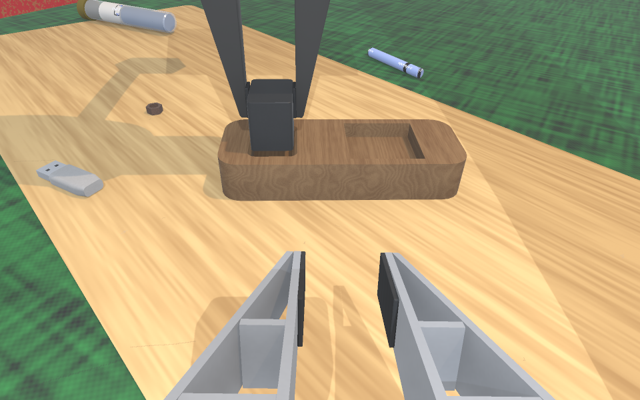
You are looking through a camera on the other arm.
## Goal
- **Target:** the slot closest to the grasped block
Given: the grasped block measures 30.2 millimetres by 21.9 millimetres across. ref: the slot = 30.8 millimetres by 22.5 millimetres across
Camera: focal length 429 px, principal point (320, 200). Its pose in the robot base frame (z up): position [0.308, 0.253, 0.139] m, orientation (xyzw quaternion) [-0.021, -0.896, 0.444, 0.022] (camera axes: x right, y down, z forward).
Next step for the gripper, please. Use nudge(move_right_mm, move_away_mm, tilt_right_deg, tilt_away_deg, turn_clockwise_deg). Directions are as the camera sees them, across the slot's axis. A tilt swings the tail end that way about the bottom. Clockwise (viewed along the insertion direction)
nudge(0.0, 0.0, 0, 0, 0)
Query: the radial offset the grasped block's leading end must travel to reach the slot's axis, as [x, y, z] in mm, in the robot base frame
[0.0, 0.0, 0.0]
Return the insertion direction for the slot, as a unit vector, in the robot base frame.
[0.00, 0.00, -1.00]
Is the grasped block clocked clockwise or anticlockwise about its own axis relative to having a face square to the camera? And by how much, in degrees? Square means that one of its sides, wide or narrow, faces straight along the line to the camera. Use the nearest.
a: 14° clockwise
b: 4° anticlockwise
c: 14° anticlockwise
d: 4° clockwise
d
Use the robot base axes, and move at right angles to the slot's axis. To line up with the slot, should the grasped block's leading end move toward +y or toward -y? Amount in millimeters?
0 mm
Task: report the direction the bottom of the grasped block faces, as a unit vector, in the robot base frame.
[0.00, 0.01, -1.00]
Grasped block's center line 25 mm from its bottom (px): (271, 93)
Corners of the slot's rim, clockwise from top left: (255, 126), (294, 126), (294, 154), (250, 154)
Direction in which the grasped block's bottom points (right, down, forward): [-0.02, 0.80, 0.60]
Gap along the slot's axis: 2 mm
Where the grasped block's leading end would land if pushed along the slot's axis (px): (273, 140)
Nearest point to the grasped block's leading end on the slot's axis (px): (273, 136)
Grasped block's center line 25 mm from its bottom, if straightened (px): (271, 93)
